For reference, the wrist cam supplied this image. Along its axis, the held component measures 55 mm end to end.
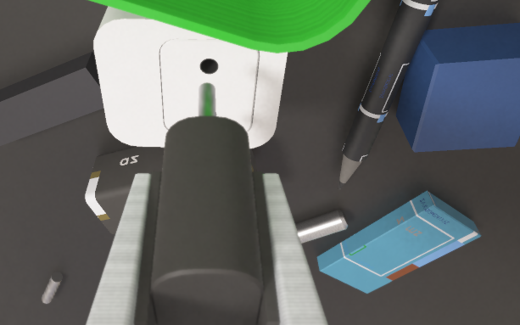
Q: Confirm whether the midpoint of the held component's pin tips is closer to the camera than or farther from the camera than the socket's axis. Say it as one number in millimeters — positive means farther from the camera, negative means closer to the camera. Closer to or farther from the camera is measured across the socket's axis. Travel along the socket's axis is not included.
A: -6.5

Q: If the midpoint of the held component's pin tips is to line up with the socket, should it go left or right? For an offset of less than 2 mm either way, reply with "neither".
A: neither

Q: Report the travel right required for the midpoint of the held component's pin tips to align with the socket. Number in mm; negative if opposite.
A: 0.3

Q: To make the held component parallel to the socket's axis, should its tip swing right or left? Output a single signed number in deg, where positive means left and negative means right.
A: -1

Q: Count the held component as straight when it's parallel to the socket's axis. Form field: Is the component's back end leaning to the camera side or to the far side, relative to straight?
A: The back end leans 3° to the far side.

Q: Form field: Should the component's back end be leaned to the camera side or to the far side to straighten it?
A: The back end should be leaned 3° to the camera side.
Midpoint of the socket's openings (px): [208, 91]
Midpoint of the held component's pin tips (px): [206, 115]
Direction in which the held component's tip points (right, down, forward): [0.00, -0.68, 0.73]
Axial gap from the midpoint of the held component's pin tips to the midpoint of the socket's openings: 19.6 mm
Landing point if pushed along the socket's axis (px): [208, 74]
